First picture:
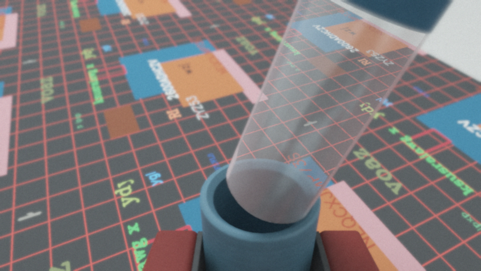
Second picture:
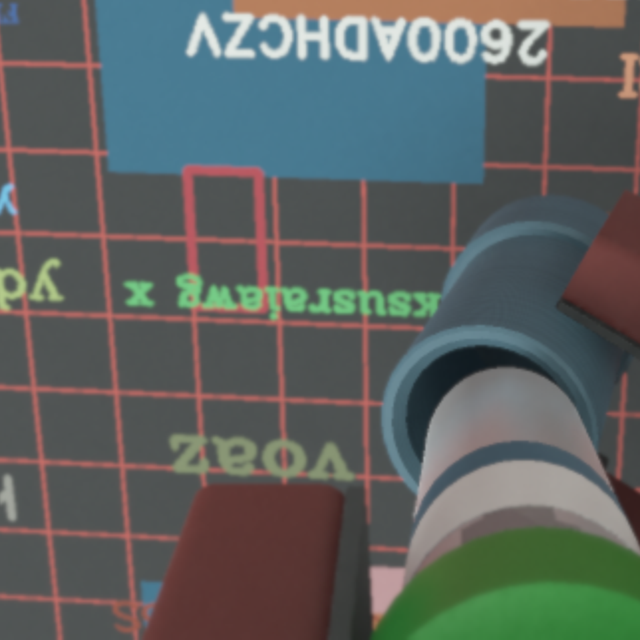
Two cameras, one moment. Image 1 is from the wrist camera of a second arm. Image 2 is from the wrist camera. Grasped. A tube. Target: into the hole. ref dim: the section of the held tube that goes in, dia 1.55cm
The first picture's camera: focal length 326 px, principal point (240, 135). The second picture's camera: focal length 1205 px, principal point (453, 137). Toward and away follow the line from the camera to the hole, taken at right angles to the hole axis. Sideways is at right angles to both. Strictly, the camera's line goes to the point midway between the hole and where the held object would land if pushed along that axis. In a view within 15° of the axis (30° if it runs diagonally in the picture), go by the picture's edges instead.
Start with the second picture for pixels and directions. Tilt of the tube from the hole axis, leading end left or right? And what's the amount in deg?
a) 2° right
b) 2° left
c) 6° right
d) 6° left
d
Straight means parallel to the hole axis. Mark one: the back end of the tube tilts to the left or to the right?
right
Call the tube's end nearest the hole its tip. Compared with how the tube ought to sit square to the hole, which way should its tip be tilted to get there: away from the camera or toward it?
Toward it
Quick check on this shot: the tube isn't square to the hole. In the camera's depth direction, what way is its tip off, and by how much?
Away from the camera, 18°
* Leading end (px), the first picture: (267, 190)
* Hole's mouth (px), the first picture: (259, 192)
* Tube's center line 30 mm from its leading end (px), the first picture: (355, 26)
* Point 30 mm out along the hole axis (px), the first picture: (266, 24)
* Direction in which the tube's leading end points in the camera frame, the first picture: [-0.32, 0.77, 0.56]
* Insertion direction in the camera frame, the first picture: [0.00, 0.85, 0.52]
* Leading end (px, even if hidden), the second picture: (505, 445)
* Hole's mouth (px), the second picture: (486, 431)
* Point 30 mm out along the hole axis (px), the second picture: (405, 607)
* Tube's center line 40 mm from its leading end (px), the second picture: (524, 586)
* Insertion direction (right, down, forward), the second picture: [0.23, -0.22, 0.95]
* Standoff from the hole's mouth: 2.5 mm
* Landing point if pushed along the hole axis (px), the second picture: (510, 434)
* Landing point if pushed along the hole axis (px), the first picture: (266, 200)
